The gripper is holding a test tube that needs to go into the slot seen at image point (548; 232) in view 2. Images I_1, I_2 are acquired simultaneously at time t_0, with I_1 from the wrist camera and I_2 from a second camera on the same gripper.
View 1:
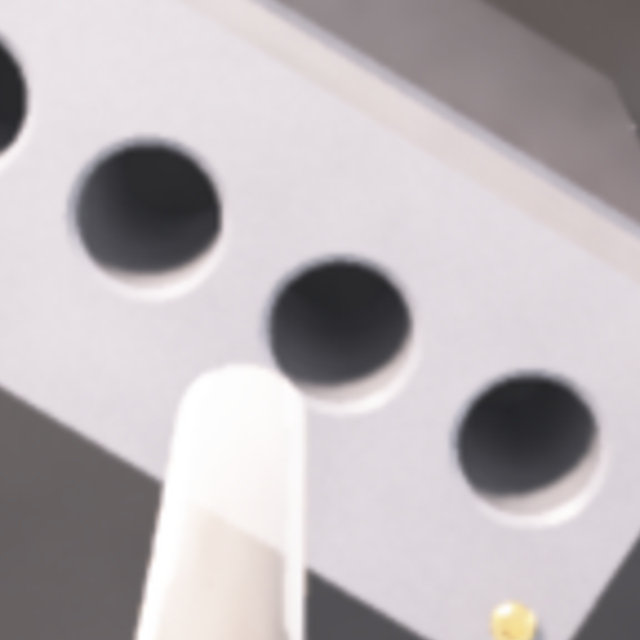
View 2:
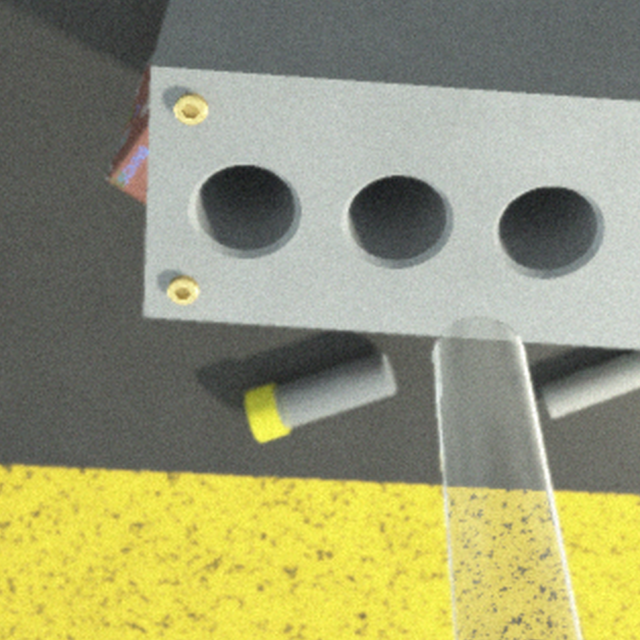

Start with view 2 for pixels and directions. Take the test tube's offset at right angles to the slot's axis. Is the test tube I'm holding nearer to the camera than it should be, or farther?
It's nearer than it should be.
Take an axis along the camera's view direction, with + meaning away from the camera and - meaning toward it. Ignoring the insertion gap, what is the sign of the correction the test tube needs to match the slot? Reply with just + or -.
+
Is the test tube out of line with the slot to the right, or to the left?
left
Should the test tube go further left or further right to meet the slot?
right
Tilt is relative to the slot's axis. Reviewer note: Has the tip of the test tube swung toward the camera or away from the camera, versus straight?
The tip has swung 6° away from the camera.
